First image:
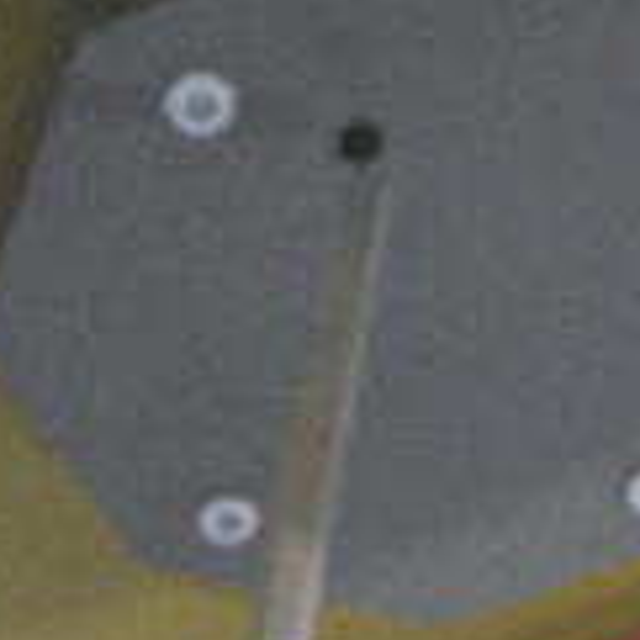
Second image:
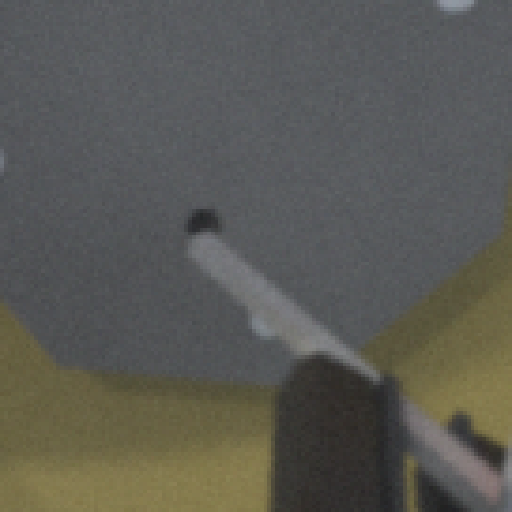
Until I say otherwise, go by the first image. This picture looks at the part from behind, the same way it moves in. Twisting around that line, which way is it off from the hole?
Counterclockwise.

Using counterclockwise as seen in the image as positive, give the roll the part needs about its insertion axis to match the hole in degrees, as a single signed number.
-17

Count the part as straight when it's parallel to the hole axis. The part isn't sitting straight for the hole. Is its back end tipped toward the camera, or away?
Toward

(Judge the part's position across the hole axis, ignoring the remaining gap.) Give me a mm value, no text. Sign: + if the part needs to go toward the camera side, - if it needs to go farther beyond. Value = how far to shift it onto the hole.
-1

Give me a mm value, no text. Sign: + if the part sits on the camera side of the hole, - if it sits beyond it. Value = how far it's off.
1

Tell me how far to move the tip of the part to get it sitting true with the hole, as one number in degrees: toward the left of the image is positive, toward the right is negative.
12°

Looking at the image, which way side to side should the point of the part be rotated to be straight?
Left
